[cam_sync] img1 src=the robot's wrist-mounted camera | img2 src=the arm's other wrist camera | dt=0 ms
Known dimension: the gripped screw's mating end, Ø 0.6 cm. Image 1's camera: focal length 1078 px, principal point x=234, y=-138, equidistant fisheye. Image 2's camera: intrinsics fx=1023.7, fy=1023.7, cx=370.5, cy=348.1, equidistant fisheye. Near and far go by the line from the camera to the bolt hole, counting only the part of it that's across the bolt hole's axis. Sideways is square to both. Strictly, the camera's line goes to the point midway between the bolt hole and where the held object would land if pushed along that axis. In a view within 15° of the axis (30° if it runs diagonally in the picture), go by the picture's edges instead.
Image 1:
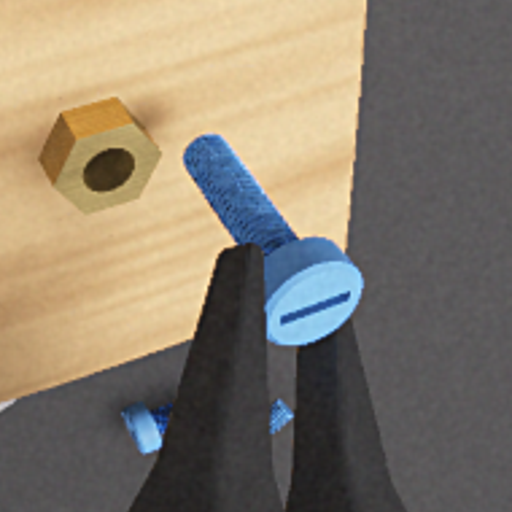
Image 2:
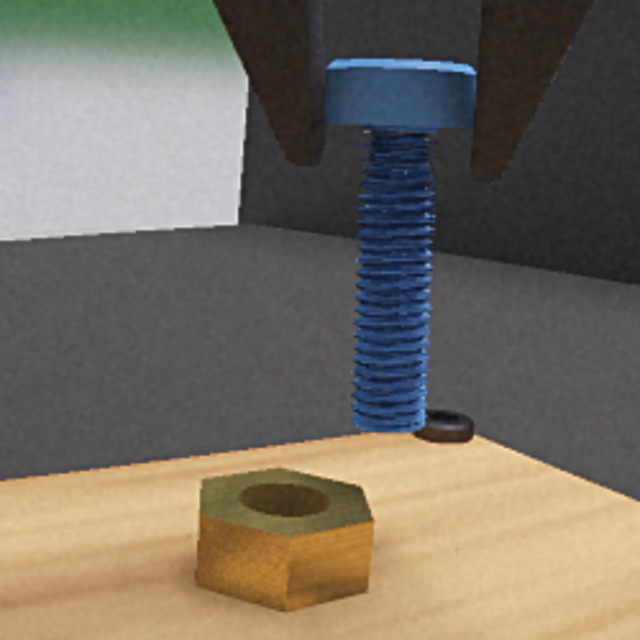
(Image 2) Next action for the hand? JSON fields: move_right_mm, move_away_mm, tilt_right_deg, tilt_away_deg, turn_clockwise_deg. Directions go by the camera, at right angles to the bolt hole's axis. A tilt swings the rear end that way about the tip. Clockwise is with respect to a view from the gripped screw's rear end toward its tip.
{"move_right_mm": -7.3, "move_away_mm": -8.0, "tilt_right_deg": 3, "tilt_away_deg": 0, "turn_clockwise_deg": 0}
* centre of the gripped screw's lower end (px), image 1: x=204, y=152
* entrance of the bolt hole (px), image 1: x=109, y=170
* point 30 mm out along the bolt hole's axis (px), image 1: x=223, y=347
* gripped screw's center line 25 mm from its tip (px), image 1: x=302, y=290
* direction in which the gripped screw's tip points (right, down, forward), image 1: [-0.42, -0.37, 0.83]
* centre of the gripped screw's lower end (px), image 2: x=388, y=424
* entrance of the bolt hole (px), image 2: x=284, y=499
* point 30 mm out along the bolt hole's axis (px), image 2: x=317, y=74
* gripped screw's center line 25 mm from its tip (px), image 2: x=400, y=101
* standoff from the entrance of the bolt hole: 4.0 mm
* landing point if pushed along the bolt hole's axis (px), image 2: x=383, y=471
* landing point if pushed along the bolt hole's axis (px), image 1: x=189, y=133
